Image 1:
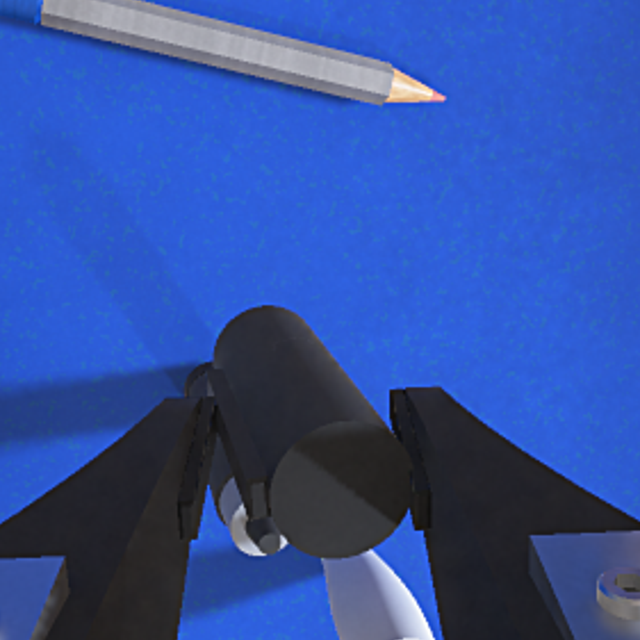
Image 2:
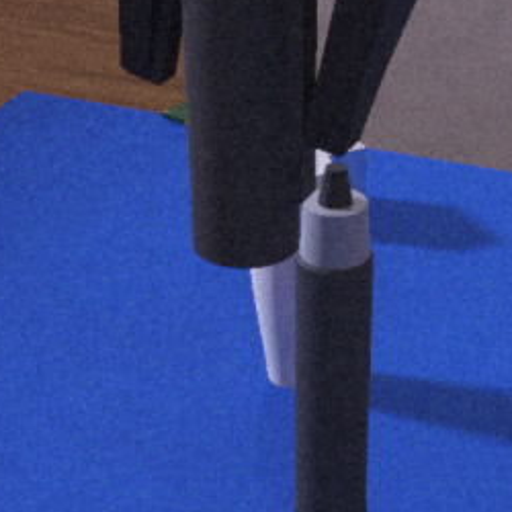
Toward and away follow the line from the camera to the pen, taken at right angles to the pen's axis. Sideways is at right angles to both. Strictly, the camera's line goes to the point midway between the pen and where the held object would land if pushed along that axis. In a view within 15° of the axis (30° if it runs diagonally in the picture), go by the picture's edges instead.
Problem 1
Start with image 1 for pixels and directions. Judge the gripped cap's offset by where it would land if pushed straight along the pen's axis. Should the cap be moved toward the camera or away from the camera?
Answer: away from the camera
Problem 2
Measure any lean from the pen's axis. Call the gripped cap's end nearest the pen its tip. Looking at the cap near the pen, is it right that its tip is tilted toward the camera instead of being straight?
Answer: Yes
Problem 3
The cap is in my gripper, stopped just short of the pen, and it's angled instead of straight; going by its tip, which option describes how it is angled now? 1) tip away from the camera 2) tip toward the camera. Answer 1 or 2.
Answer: 2
